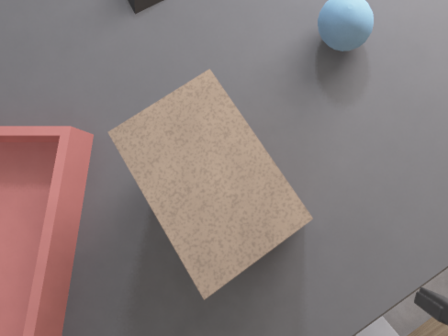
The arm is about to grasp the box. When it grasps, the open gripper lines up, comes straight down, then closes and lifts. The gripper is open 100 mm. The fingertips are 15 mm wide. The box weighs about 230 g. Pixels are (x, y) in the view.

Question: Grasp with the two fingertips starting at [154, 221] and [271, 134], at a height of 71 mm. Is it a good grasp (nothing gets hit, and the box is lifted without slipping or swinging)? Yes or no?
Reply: Yes
